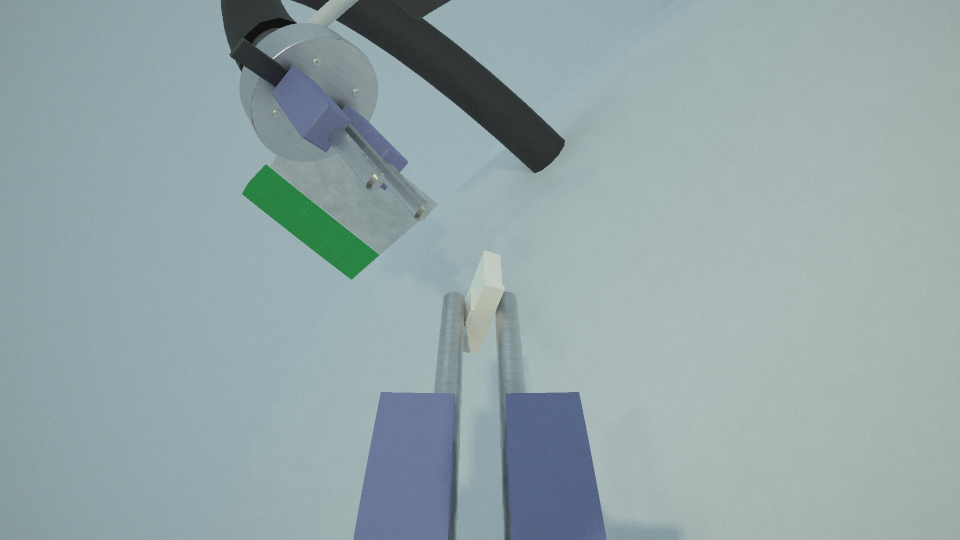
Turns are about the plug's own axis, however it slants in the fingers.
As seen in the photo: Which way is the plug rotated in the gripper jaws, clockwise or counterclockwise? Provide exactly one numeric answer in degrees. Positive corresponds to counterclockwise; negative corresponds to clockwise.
-18
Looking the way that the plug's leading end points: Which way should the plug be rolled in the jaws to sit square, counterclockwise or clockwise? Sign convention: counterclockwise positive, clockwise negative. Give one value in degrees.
18
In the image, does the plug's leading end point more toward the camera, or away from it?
away
